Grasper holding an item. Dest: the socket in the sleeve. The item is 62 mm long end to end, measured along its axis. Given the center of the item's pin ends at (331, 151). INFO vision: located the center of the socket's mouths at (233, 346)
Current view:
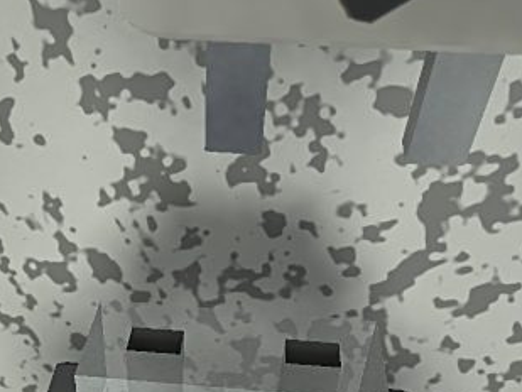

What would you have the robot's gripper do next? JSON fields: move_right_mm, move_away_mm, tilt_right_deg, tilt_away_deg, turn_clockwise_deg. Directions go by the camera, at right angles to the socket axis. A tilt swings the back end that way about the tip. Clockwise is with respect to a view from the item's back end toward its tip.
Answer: {"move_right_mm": -9.1, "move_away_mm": -1.8, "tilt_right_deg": 0, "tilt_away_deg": 10, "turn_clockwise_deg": 0}
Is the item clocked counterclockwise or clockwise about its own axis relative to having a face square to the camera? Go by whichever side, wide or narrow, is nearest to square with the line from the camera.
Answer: counterclockwise
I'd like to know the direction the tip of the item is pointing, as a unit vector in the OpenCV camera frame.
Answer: [0.01, 0.63, 0.77]
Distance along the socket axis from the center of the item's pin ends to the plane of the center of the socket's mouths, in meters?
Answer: 0.029 m
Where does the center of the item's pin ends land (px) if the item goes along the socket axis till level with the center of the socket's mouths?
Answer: (299, 346)
